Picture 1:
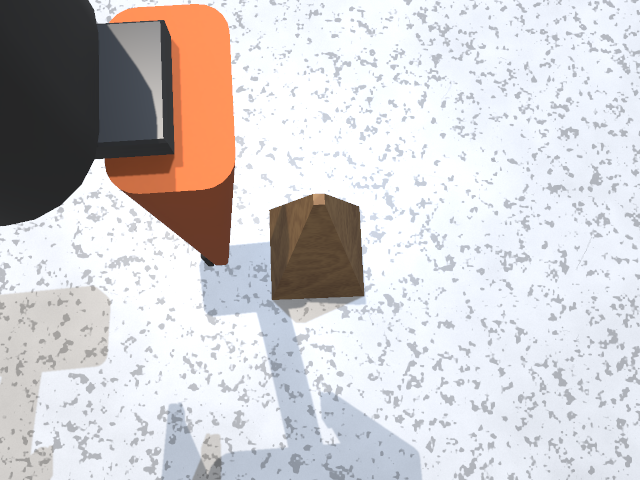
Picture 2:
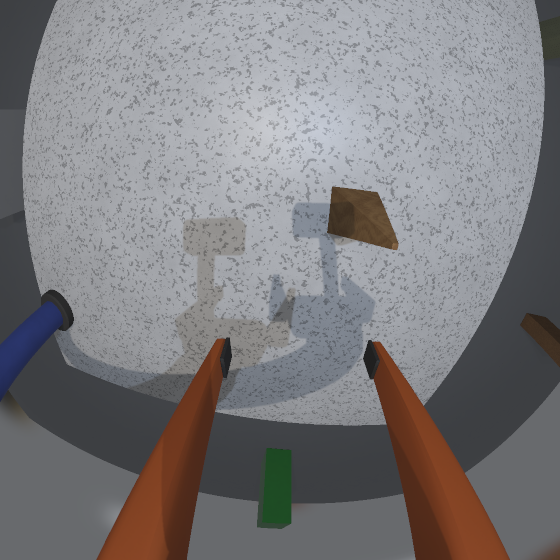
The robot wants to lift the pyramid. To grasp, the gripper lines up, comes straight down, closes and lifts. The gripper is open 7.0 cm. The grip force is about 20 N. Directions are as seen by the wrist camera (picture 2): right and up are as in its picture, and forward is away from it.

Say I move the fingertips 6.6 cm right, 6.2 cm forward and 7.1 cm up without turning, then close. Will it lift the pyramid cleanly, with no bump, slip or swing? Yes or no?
Yes
